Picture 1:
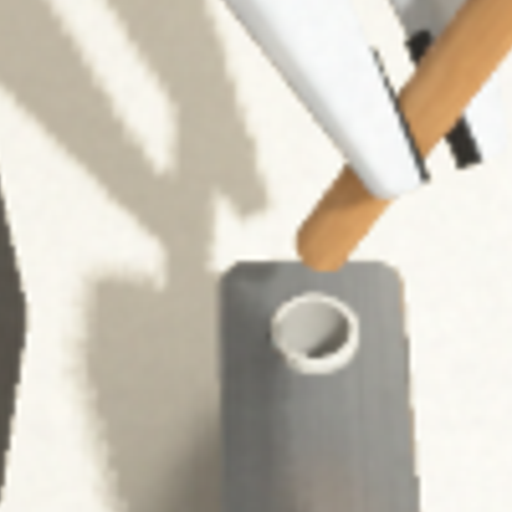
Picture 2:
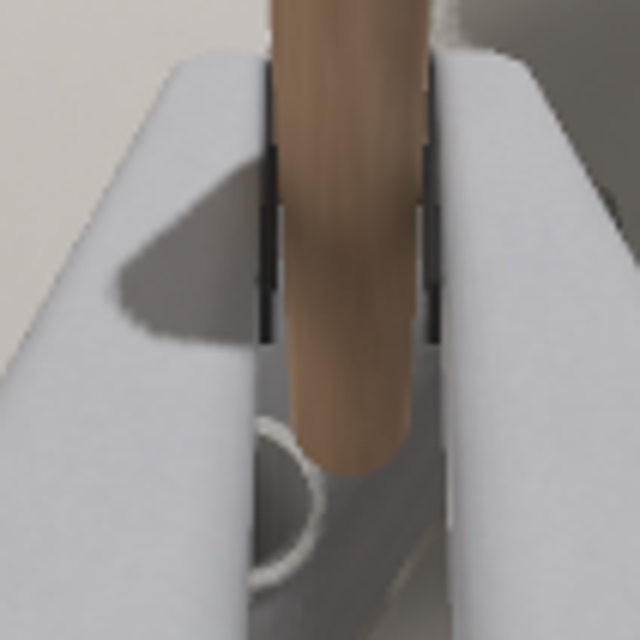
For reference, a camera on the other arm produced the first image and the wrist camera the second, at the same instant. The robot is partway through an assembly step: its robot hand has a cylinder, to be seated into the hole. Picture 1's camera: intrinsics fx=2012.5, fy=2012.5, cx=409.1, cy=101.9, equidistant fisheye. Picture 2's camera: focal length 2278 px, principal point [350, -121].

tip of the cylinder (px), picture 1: [320, 246]
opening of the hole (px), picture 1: [314, 328]
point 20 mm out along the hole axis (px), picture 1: [319, 238]
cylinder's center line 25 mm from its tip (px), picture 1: [400, 140]
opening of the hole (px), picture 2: [243, 501]
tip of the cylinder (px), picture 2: [350, 418]
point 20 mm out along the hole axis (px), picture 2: [304, 473]
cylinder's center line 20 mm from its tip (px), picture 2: [350, 270]
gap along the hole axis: 23.1 mm
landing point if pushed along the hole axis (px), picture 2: [274, 457]
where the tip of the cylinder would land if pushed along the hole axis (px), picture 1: [315, 351]

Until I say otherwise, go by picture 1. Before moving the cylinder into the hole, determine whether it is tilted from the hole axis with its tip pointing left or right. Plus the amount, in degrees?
20° left

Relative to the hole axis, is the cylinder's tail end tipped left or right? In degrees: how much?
20° right

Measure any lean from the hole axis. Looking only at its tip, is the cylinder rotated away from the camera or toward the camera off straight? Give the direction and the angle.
Away from the camera, 5°

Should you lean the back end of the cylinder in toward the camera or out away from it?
away

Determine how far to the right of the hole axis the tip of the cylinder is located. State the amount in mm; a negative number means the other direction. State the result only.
0.2

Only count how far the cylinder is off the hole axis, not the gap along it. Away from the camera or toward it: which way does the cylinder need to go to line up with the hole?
away

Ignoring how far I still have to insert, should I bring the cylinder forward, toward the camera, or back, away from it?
I should bring it back.
